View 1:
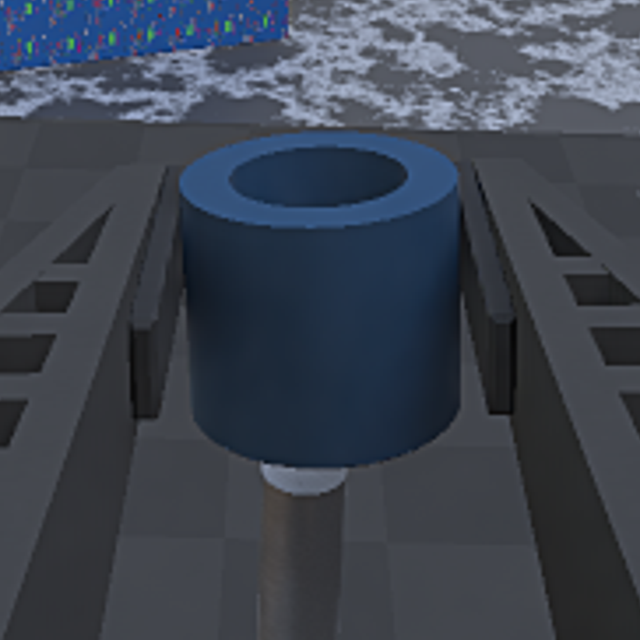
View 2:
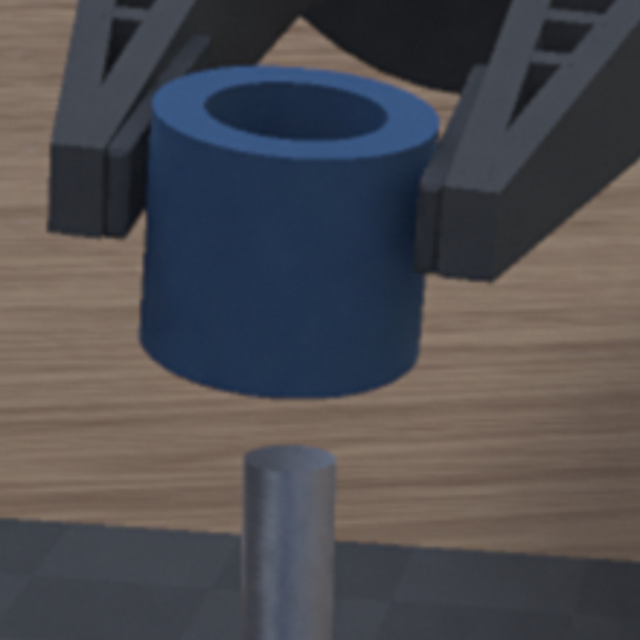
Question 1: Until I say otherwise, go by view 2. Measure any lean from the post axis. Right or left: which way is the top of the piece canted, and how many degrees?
Right, 3 degrees

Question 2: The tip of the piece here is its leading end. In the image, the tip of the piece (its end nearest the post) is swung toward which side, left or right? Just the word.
left

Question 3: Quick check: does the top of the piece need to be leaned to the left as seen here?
Yes.

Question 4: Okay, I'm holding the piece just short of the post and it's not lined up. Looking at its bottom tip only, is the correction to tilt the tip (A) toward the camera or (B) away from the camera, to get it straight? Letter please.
A

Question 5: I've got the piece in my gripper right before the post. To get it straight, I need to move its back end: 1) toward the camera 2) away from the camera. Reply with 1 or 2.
2

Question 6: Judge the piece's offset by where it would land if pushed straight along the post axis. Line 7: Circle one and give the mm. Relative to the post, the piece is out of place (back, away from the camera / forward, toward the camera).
Back, away from the camera, 3 mm

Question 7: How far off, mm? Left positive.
1 mm

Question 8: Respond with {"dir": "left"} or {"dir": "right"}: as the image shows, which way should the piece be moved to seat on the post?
{"dir": "right"}
